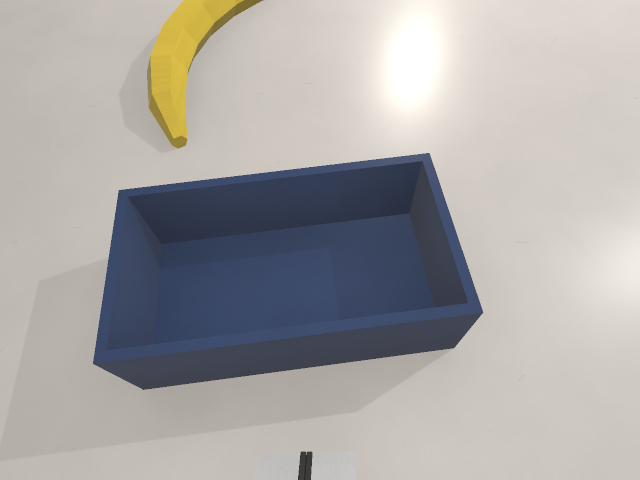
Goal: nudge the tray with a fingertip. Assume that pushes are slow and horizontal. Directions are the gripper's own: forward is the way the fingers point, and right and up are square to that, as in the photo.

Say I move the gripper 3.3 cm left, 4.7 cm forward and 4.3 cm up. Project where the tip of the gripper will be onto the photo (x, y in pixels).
(228, 290)

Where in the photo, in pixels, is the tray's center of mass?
(289, 275)

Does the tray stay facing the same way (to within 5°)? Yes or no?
No
